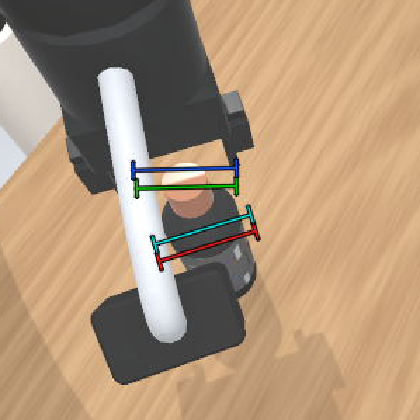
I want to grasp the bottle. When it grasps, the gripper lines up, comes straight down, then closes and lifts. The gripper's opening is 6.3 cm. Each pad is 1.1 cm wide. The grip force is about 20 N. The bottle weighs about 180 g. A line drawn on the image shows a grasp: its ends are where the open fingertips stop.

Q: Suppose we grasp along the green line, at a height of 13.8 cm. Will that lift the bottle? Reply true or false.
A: true
